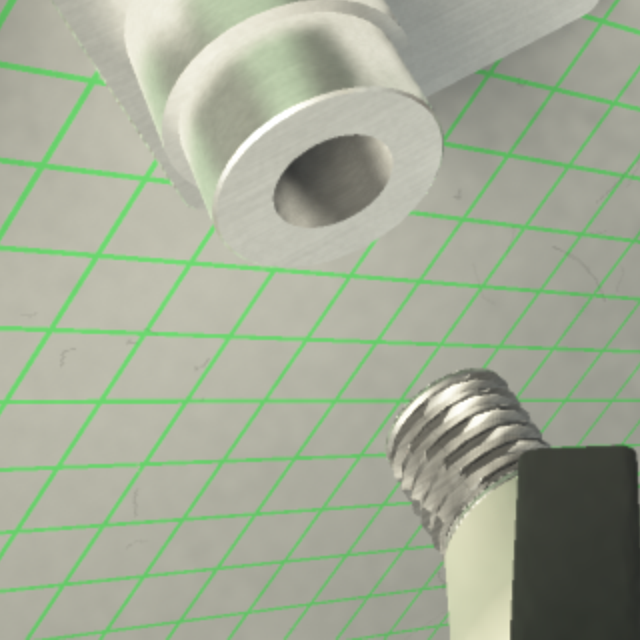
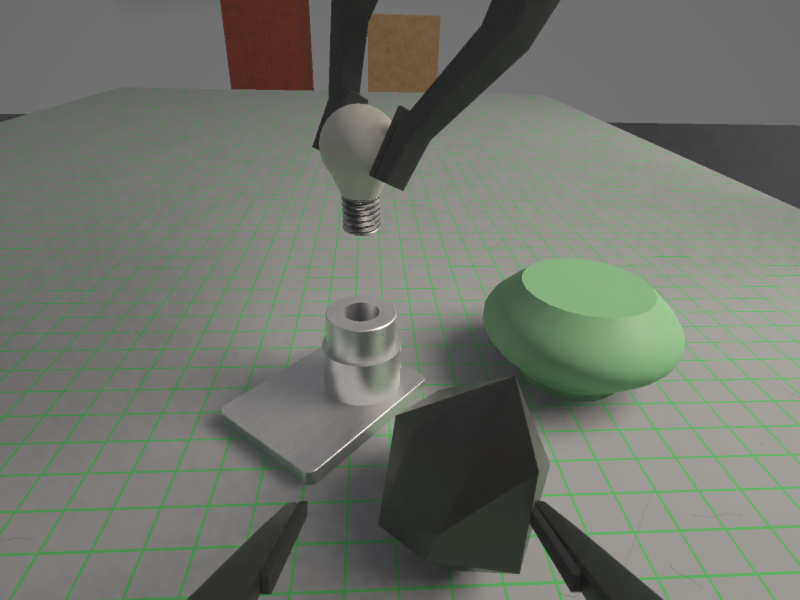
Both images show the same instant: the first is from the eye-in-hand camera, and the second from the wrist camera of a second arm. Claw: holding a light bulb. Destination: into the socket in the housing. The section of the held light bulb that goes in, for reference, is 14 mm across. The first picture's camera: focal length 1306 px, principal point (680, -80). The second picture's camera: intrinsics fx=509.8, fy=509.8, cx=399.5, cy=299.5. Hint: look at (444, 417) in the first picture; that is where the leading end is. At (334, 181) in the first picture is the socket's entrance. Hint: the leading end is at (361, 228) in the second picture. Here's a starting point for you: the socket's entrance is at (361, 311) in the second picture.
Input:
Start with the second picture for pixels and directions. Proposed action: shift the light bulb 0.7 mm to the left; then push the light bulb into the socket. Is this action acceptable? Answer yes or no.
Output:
No. Tilt the light bulb's back end 6° further from the camera, pivoting on its leading end. Then make that move, and guide it straight in.
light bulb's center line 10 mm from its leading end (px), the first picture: (491, 492)
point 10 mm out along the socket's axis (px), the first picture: (363, 240)
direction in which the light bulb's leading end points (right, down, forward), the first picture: [-0.58, -0.46, 0.67]
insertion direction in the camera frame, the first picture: [-0.51, -0.54, 0.66]
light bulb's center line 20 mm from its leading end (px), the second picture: (360, 175)
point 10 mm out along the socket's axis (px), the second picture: (360, 289)
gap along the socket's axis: 35.3 mm
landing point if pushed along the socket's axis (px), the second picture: (362, 311)
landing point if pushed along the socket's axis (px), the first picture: (328, 183)
